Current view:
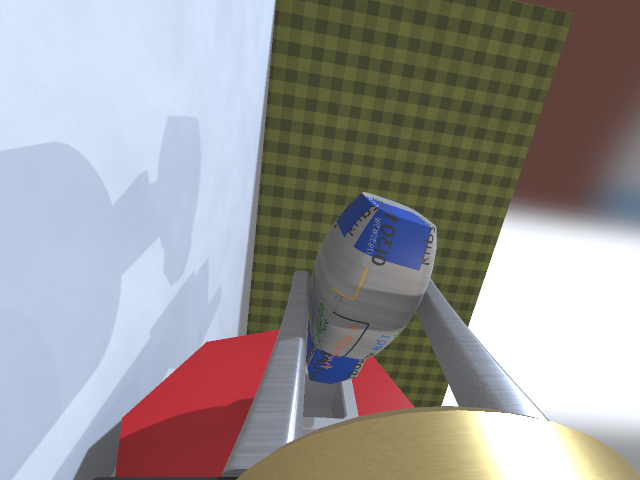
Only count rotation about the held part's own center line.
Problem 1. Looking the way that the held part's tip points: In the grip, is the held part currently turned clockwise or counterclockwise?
counterclockwise
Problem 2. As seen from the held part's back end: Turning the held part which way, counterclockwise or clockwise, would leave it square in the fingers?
clockwise
